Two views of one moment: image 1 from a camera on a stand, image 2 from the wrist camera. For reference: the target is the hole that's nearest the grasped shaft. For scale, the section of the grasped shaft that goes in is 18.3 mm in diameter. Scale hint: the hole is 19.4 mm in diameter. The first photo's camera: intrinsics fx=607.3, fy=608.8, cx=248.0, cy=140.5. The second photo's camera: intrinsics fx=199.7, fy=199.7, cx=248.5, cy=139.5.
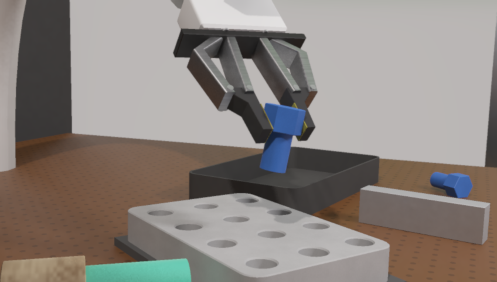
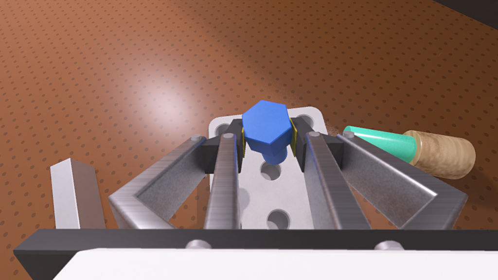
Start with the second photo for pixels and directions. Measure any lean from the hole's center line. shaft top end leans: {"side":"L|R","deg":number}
{"side":"L","deg":10}
